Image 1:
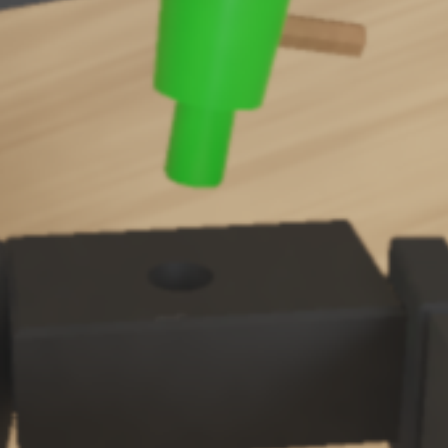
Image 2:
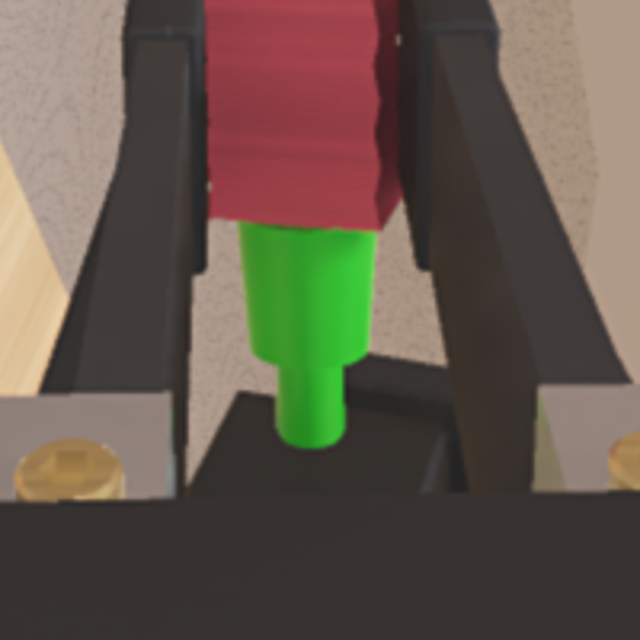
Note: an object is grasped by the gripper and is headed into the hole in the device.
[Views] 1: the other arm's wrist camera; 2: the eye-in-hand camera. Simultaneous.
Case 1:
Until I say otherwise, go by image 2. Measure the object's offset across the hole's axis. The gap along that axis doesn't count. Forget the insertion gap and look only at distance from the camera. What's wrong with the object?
Too far from the camera.
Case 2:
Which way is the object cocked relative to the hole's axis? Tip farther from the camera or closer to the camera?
closer
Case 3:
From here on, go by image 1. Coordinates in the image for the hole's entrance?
(180, 276)
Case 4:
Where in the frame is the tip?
(192, 179)
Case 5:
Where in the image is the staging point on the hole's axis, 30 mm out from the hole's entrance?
(183, 4)
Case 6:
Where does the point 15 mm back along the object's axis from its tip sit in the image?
(217, 39)
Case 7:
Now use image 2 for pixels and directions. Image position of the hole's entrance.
(303, 536)
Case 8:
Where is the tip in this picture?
(310, 433)
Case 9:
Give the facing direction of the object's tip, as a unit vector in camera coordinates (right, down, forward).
[0.02, 0.98, 0.19]
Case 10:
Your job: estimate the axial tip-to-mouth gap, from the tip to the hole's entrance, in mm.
11.3 mm
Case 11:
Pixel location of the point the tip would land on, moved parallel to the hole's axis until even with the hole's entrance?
(310, 529)
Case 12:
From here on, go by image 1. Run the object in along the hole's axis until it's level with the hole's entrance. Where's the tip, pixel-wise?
(191, 277)
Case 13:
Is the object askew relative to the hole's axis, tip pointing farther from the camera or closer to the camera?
closer
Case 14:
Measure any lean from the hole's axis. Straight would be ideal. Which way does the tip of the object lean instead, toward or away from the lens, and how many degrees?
Toward the lens, 5°
